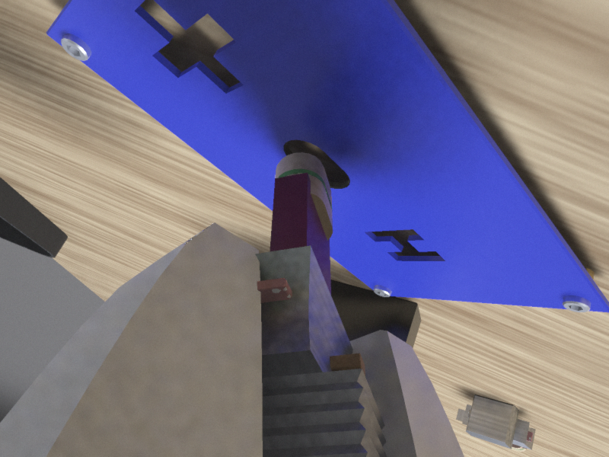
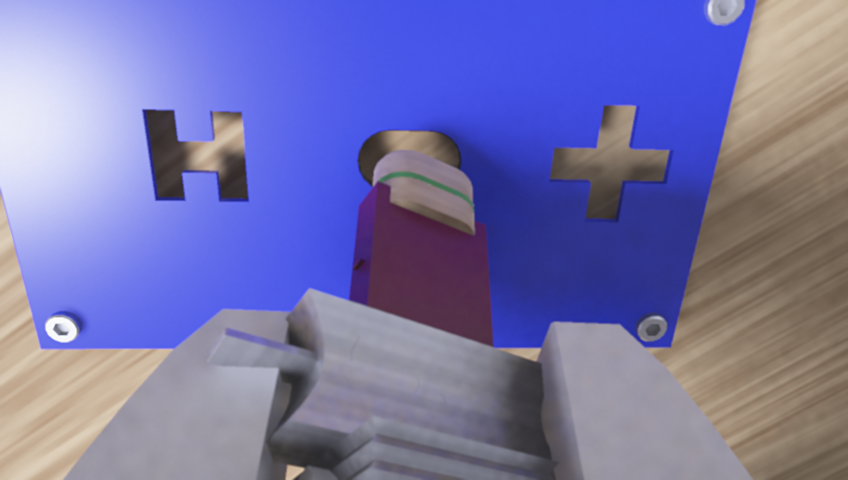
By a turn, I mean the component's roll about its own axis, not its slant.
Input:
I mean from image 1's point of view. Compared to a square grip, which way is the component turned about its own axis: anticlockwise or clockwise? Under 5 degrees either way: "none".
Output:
Clockwise
